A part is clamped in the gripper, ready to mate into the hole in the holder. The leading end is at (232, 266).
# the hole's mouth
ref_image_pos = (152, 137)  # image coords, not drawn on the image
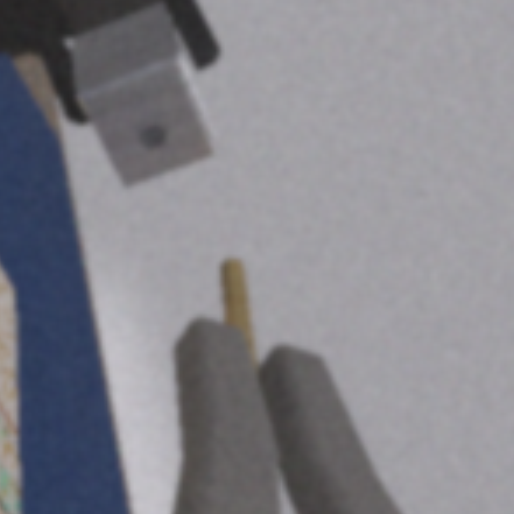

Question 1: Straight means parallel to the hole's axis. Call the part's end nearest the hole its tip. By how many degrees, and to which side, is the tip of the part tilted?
6.2° to the right
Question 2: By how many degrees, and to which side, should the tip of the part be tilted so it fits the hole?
6.2° to the left
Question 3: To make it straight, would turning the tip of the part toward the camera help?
Yes
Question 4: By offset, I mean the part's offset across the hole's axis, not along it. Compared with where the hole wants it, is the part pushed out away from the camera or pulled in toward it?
Pushed out
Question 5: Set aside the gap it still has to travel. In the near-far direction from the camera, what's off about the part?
It's too far from the camera.
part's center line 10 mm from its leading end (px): (235, 299)
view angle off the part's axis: 35.8°
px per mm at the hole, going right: 5.2
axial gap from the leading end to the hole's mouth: 0.0120 m
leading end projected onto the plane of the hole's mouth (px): (220, 228)
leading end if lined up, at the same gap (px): (160, 173)
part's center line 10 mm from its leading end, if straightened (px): (242, 303)
